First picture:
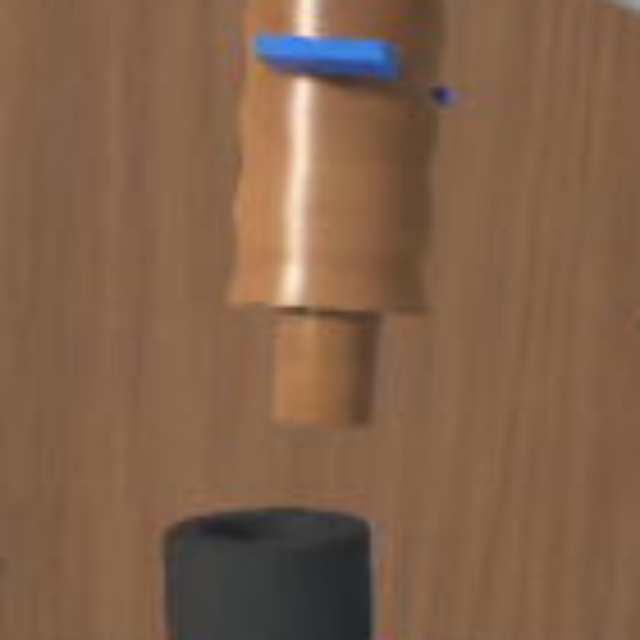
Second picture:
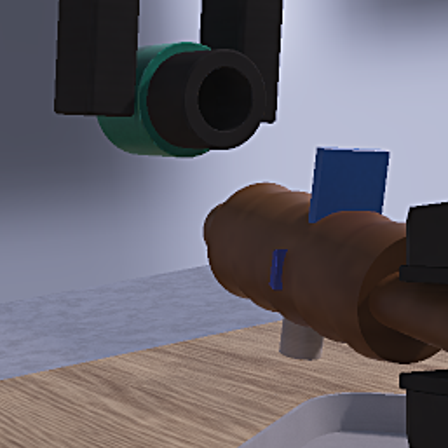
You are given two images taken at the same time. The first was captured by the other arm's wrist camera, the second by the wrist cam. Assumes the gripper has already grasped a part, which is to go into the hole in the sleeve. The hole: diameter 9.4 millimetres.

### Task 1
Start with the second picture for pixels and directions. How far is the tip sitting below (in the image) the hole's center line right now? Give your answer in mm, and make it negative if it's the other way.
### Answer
19
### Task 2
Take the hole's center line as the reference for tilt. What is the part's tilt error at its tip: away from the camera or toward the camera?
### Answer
The tip is off by 4.1° away from the camera.
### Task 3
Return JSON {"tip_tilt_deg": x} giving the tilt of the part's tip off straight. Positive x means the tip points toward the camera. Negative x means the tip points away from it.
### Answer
{"tip_tilt_deg": -4.1}
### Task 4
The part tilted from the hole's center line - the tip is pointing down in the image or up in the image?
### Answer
up
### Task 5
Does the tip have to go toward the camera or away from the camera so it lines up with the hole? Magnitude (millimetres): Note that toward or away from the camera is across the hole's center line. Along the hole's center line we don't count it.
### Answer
away, 1 mm
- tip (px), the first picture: (323, 423)
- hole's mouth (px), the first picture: (266, 526)
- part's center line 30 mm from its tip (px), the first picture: (345, 50)
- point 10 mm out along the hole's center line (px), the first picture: (261, 388)
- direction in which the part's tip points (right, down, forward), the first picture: [-0.06, 1.00, 0.06]
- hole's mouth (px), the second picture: (225, 99)
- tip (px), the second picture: (226, 228)
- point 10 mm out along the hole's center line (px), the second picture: (266, 98)
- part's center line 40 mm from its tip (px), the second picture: (399, 294)
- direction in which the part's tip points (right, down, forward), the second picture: [-0.33, -0.19, 0.92]
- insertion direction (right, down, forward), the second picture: [-0.41, -0.09, 0.91]
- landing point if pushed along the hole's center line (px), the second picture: (208, 225)
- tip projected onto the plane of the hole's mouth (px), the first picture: (325, 481)
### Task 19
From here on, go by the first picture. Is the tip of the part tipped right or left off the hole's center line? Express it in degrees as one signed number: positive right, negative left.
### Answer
-5.1
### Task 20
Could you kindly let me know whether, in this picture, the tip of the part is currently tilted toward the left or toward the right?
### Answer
The tip is tilted toward the left.
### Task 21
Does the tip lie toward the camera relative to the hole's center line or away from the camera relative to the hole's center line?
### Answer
away
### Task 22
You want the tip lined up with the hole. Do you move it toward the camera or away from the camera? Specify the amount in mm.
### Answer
toward, 18 mm
